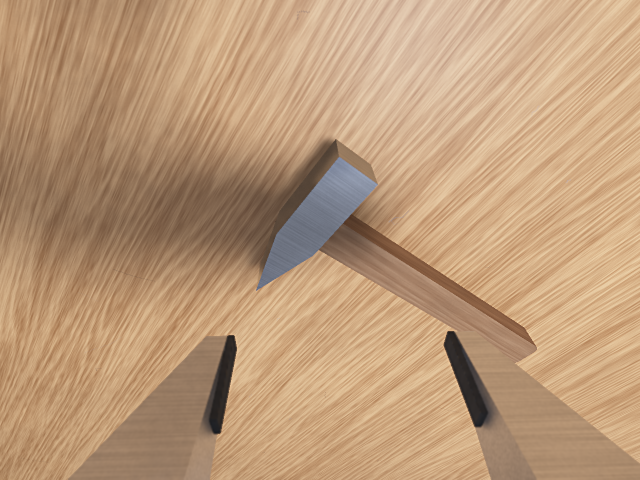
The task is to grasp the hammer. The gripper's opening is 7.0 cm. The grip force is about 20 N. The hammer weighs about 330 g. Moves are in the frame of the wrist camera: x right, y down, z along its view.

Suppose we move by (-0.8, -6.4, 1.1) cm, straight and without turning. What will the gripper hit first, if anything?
Nothing
